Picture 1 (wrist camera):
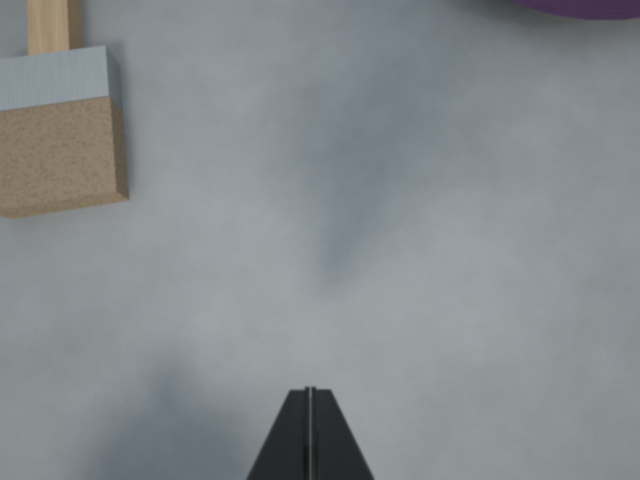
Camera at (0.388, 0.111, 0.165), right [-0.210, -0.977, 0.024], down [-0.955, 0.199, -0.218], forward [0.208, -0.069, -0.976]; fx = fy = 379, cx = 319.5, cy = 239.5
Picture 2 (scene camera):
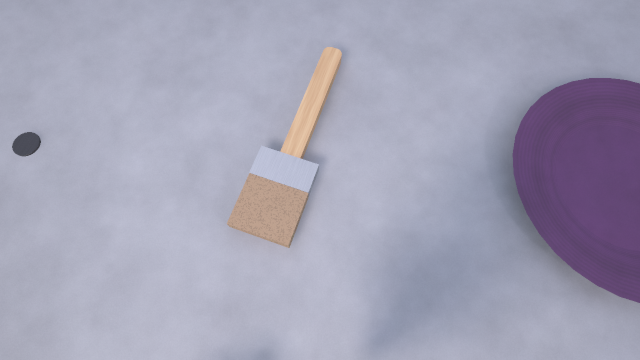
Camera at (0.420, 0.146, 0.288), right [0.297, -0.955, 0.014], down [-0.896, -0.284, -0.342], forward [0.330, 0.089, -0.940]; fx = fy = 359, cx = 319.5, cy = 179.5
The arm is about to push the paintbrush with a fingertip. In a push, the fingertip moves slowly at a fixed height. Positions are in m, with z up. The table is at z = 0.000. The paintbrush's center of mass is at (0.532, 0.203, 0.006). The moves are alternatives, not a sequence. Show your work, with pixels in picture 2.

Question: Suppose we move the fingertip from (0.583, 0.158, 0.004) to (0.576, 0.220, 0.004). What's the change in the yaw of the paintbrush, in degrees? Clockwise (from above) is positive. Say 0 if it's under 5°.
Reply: Center of mass: (291, 156)
Path: (356, 121) to (288, 109)
Looking along the push, its line passes 0.046 m right of the center of mass.
Pushing on the right turns it counterclockwise.
Answer: -24

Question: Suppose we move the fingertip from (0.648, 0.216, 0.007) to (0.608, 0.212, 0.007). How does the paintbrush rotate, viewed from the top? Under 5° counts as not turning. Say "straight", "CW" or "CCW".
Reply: Center of mass: (291, 156)
Path: (316, 47) to (308, 82)
Looking along the push, its line passes 0.001 m right of the center of mass.
That leaves almost no lever to turn it.
Answer: straight

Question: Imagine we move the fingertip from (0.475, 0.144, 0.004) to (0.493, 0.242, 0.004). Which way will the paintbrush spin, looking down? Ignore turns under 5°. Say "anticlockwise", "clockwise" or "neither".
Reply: Center of mass: (291, 156)
Path: (337, 241) to (231, 184)
Looking along the push, its line passes 0.046 m left of the center of mass.
Pushing on the left turns it clockwise.
Answer: clockwise

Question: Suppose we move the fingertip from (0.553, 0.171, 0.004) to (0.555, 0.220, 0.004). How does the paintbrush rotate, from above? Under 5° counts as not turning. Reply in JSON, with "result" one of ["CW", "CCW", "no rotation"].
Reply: Center of mass: (291, 156)
Path: (333, 146) to (280, 129)
Looking along the push, its line passes 0.022 m right of the center of mass.
Pushing on the right turns it counterclockwise.
Answer: {"result": "CCW"}

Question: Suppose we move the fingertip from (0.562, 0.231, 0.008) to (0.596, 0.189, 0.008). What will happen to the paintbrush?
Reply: Center of mass: (291, 156)
Path: (271, 117) to (328, 98)
Looking along the push, its line passes 0.041 m left of the center of mass.
Pushing on the left turns it clockwise.
Answer: It slides, and turns clockwise by about 15° (seen from above).

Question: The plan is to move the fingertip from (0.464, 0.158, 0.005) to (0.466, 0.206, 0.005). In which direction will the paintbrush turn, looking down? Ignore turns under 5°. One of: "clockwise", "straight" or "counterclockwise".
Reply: Center of mass: (291, 156)
Path: (316, 248) to (260, 228)
Looking along the push, its line passes 0.066 m left of the center of mass.
Pushing on the left turns it clockwise.
Answer: clockwise
